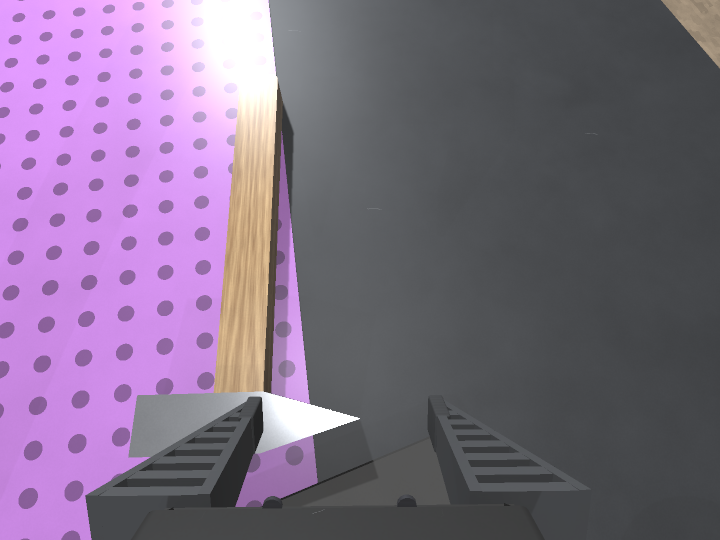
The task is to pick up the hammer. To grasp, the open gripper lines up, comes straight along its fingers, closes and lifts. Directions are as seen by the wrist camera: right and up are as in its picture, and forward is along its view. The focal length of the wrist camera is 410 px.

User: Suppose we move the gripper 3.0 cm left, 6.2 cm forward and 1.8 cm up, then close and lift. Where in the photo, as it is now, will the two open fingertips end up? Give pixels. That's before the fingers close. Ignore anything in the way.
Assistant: [236, 343] and [357, 342]

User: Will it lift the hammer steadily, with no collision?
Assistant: No

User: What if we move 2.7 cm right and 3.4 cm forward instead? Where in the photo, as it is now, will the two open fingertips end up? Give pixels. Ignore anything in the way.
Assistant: [334, 389] and [470, 388]

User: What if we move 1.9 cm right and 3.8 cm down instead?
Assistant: [308, 505] and [472, 503]

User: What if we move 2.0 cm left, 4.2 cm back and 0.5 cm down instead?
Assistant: [165, 477] and [385, 475]
